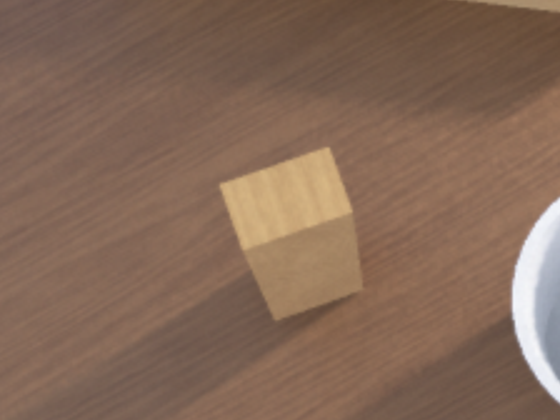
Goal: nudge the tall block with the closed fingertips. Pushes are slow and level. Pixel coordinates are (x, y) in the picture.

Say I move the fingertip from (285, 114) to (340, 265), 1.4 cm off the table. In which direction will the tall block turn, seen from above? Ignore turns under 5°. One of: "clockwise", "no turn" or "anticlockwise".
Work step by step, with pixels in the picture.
In the picture, it goes mostly down.
The center of mass is at (299, 242). Projected to the push's height, it's at (307, 270).
The push's line passes right of the center of mass.
Pushing down, right of the center of mass, turns it clockwise.
Answer: clockwise
